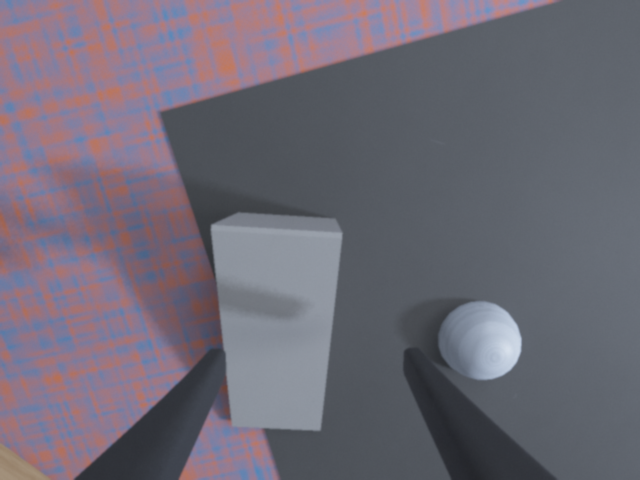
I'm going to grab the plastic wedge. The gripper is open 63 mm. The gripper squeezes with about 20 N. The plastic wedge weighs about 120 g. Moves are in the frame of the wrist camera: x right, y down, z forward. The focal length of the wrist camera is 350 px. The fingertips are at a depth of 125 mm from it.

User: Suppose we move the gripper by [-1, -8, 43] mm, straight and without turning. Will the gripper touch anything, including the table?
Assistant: Yes

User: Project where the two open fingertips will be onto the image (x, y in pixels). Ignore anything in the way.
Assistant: [248, 314] and [380, 314]
